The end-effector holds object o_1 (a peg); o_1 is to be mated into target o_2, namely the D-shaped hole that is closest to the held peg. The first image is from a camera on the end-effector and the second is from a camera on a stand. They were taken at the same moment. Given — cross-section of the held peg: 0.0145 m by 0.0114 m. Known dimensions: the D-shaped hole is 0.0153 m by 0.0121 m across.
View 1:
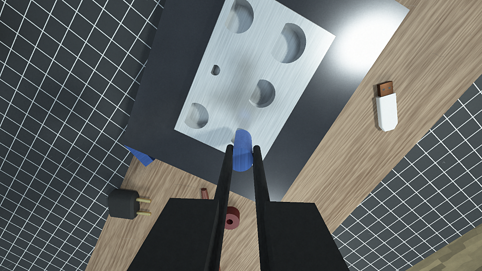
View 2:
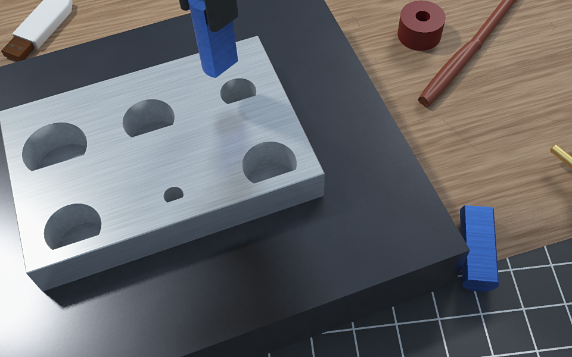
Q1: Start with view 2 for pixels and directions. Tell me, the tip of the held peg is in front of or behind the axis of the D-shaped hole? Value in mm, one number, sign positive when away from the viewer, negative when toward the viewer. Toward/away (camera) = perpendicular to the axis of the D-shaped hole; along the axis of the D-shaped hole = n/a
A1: -1.1

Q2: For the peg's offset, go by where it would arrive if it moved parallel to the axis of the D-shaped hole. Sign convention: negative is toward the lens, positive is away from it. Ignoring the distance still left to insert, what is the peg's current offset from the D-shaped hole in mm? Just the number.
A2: -1.1

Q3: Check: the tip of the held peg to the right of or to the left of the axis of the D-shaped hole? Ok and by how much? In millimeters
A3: 5.5 mm left

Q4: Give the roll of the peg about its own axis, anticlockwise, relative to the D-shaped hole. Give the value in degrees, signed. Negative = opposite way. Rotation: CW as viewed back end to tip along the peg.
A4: +25

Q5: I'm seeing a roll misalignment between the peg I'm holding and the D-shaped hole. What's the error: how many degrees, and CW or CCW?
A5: 25° CCW
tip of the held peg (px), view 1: x=241, y=139
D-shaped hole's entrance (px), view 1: x=239, y=136
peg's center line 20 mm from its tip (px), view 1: x=240, y=149
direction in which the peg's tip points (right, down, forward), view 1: [0.02, -0.33, 0.94]
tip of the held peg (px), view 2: x=220, y=64
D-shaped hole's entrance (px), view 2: x=238, y=92
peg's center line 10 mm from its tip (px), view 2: x=217, y=46
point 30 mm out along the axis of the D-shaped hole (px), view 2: x=231, y=41
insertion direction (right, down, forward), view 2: [0.03, 0.53, 0.85]
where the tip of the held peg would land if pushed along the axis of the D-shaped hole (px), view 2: x=225, y=96
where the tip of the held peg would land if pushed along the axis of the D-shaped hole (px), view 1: x=242, y=131
